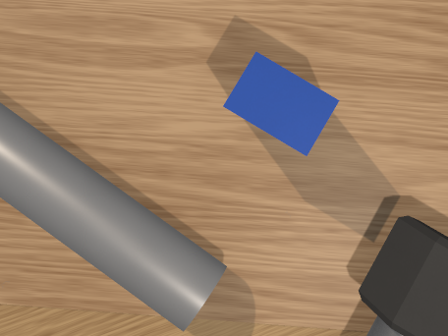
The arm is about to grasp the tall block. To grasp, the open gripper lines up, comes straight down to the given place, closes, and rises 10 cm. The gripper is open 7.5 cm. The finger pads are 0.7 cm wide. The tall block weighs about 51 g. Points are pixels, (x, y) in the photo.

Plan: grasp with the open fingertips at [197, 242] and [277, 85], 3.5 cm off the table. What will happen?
A finger hits the tall block on the way in.
